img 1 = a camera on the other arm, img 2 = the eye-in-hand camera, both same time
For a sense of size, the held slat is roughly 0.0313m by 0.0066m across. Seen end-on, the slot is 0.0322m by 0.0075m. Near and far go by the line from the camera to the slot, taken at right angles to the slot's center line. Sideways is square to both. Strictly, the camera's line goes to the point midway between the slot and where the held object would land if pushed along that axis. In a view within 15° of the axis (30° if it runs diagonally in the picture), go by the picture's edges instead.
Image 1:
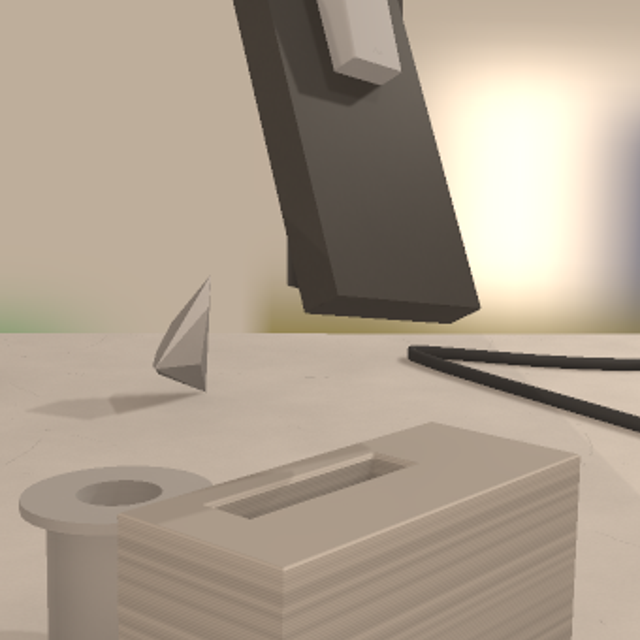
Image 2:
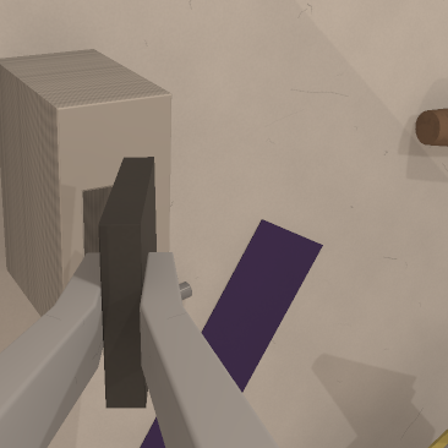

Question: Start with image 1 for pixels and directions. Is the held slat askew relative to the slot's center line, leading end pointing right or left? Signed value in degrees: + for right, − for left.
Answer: 14
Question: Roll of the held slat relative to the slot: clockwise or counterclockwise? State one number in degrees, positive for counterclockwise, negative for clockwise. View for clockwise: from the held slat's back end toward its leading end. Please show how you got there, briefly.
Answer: Across its leading end, its midline runs from [382, 319] to [414, 303]
Matched to the slot, that would run from [382, 319] to [414, 303]
So it's rolled about 0°
Answer: 0
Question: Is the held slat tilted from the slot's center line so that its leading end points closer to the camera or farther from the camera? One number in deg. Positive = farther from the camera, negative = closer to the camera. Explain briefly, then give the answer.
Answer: If it were straight, the held slat would be seen about 81° from end-on
It's seen about 106° from end-on
Its back end leans 106 - 81 = 25° farther from the camera, so its leading end points closer to the camera
Answer: -25
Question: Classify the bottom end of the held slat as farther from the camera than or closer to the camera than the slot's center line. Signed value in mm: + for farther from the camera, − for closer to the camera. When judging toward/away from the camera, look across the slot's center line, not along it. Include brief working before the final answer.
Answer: Image 1: leading end at [398, 311], slot at [317, 482]
Image 2: leading end at [141, 227], slot at [99, 250]
Let g be the gap along the axis, d the offset away from image 1's camera, and s the offset to the right in image 1
s ≈ 10.8 mm
In image 1 it looks 24.3 mm out along the axis: 0.96 g + 0.3 d - 0.01 s = 24.3
In image 2 it looks 2.6 mm out along the axis: 0.56 g - 0.83 d - 0.05 s = 2.6
Solving: g = 22.0 mm, d = 11.0 mm
Answer: 11.0
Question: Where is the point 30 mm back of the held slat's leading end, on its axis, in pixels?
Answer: [351, 125]
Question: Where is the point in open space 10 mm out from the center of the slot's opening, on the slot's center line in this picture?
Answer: [318, 411]
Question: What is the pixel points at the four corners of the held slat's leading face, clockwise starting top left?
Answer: [304, 314], [338, 296], [481, 309], [449, 324]
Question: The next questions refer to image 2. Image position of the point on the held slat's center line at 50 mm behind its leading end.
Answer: [124, 307]
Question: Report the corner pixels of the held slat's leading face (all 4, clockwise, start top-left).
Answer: [123, 157], [154, 156], [157, 295], [128, 295]
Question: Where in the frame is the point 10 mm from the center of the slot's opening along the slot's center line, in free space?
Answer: [115, 267]
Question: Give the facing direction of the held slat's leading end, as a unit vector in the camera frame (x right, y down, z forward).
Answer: [0.03, -0.24, 0.97]
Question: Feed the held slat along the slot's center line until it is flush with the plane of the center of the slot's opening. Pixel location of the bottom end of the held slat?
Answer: [101, 192]
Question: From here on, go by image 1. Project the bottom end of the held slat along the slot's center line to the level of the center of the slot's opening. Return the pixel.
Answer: [394, 460]
